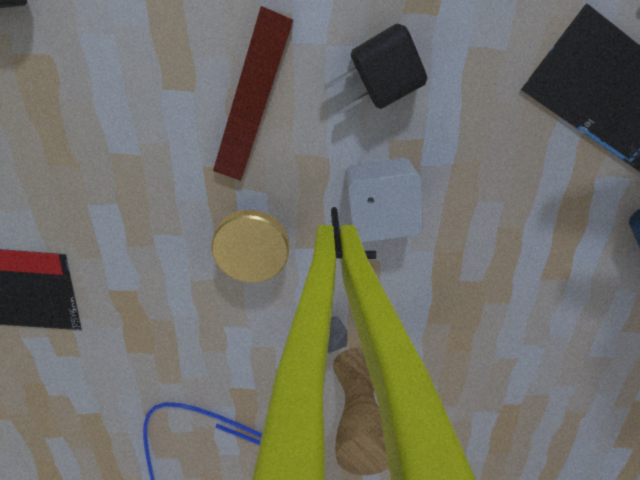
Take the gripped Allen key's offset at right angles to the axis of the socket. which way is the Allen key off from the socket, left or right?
left
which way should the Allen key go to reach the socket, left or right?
right
